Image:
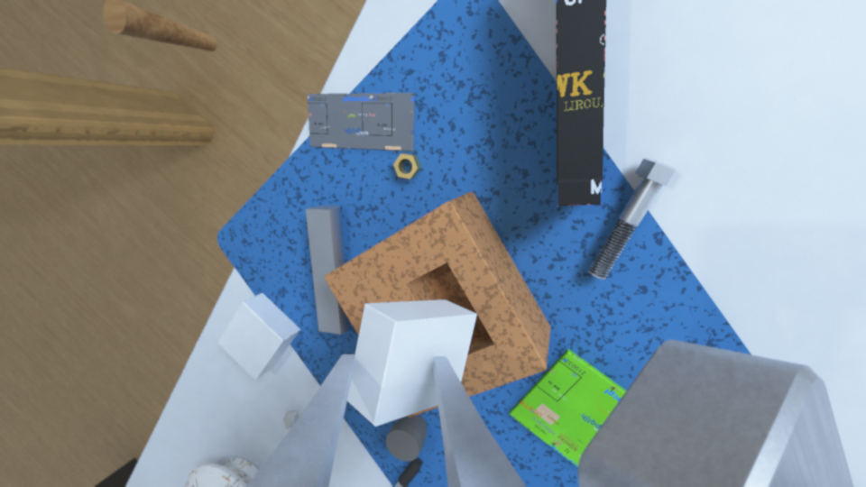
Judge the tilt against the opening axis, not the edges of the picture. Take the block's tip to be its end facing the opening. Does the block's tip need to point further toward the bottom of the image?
No
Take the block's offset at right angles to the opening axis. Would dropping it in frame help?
No
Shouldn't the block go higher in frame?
Yes
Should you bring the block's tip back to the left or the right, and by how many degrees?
The left, 25°
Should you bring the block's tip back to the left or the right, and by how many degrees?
The left, 25°
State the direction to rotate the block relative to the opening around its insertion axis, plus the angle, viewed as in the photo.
counterclockwise, 38°
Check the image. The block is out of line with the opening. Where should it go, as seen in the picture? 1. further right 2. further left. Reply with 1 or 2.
2
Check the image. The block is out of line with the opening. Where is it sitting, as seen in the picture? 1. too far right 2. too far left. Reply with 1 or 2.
1
